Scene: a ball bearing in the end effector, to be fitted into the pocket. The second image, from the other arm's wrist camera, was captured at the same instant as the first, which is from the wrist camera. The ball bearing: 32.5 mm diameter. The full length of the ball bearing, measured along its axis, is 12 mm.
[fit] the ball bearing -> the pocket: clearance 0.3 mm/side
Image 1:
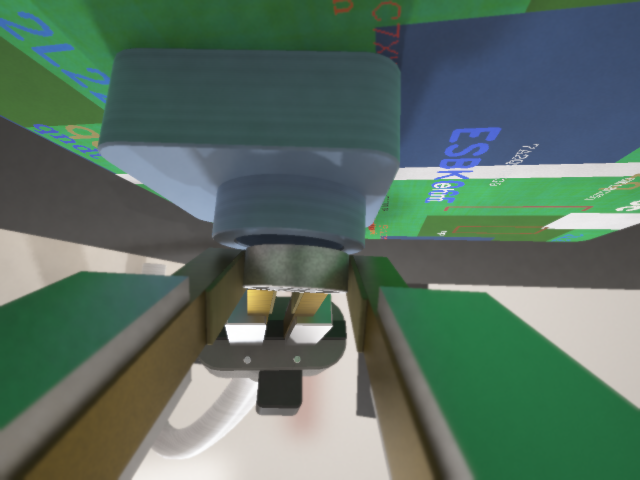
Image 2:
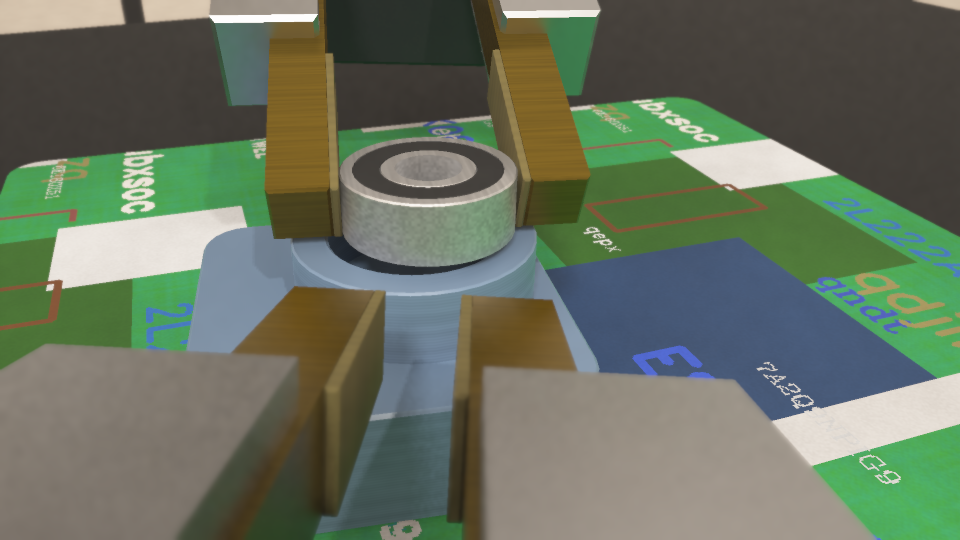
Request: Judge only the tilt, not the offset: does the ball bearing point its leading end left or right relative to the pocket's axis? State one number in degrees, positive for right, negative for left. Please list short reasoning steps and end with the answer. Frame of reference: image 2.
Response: Leading end at [429, 224]
10 mm back along its center line: [428, 175]
If it were straight, that would be at [428, 175]
The difference has a component of 0.0 px left
At about 5.48 px/mm, that's 0.0 / 5.48 = 0.0 mm
Its tail end leans asin(0.0 / 10) = 0° that way
Final answer: 0
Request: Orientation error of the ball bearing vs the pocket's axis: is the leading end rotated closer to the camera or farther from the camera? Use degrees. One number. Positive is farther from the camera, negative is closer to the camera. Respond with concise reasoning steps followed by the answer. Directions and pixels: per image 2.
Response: Leading end at [429, 224]
10 mm back along its center line: [428, 175]
If it were straight, that would be at [428, 175]
The difference has a component of 0.0 px closer to the camera
At about 2.13 px/mm, that's 0.0 / 2.13 = 0.0 mm
Its tail end leans asin(0.0 / 10) = 0° that way
Final answer: 0
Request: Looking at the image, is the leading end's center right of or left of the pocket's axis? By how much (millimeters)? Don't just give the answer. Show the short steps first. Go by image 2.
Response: Leading end at [429, 224], pocket at [414, 230]
Gap along the axis ≈ 2.1 mm
Pushed straight in, it lands at [429, 234]
Its miss has a component of 14.4 px right
Scale that way ≈ 5.25 px/mm
Offset = 14.4 / 5.25 = 2.7 mm
Final answer: Right, 2.7 mm
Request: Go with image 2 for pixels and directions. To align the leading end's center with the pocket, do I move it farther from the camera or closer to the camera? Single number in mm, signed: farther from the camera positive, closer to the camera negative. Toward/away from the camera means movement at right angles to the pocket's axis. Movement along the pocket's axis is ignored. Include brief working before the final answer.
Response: Image 2: leading end at [429, 224], pocket at [414, 230]
Image 1: leading end at [297, 253], pocket at [289, 245]
Let g be the gap along the axis, d the offset away from image 2's camera, and s the offset to the right in image 2
s ≈ 2.8 mm
In image 2 it looks 1.1 mm out along the axis: 0.89 g + 0.45 d = 1.1
In image 1 it looks 2.4 mm out along the axis: 0.99 g - 0.17 d = 2.4
Solving: g = 2.1 mm, d = -1.8 mm
Final answer: 1.8
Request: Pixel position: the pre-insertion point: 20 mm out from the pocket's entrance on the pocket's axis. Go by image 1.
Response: [285, 310]
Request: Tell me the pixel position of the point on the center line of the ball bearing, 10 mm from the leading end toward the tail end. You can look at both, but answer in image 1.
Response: [295, 285]
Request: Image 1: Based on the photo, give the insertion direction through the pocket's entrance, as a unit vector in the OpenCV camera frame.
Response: [0.05, -0.98, 0.19]
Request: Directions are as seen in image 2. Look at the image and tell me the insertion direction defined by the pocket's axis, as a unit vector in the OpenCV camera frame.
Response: [-0.02, 0.87, 0.49]
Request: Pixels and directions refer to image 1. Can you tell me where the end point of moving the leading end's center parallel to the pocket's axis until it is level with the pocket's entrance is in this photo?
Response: [298, 247]
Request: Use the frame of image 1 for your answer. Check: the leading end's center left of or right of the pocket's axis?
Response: Right
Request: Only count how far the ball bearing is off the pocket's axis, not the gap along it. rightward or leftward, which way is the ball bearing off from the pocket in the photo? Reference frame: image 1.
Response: rightward
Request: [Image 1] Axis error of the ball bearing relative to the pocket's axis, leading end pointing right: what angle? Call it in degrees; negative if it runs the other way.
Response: 0
